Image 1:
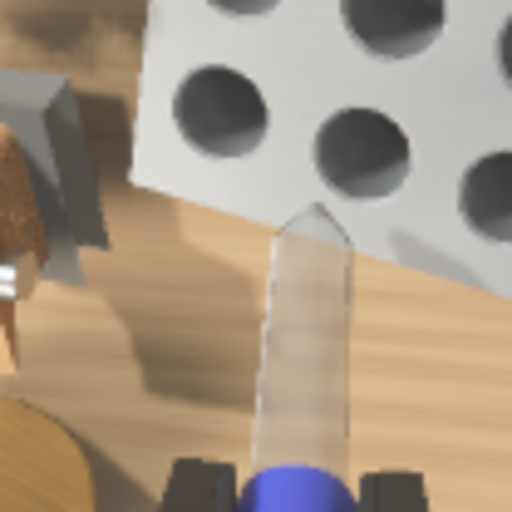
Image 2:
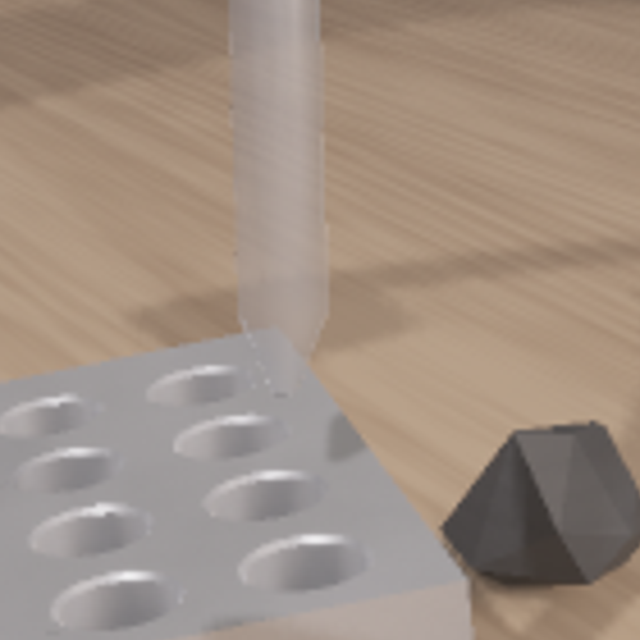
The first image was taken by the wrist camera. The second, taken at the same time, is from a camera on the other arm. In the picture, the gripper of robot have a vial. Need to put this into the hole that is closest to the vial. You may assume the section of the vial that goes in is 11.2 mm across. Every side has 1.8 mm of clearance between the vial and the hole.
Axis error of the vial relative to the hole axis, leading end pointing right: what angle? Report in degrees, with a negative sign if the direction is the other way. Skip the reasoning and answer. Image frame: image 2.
-6
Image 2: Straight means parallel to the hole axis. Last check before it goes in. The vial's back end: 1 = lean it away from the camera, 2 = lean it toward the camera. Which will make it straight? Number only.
2
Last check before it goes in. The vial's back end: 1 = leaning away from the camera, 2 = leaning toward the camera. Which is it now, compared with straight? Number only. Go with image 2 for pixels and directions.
1
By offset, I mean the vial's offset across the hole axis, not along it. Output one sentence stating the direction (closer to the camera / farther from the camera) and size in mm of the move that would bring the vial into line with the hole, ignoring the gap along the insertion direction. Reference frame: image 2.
Move it 2.2 mm farther from the camera.
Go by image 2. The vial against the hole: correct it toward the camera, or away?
away
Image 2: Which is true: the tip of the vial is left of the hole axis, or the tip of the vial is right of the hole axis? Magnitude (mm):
4.0 mm right
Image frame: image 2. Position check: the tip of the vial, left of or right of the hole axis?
Right
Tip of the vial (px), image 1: (314, 208)
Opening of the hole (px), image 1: (363, 156)
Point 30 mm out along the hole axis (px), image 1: (304, 237)
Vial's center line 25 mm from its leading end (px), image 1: (308, 319)
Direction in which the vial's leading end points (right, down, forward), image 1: [0.02, -0.67, 0.74]
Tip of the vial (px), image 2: (285, 394)
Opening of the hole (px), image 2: (265, 495)
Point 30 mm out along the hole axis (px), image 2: (237, 274)
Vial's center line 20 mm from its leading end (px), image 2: (280, 233)
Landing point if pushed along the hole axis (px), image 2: (297, 497)
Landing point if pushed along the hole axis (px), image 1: (341, 172)
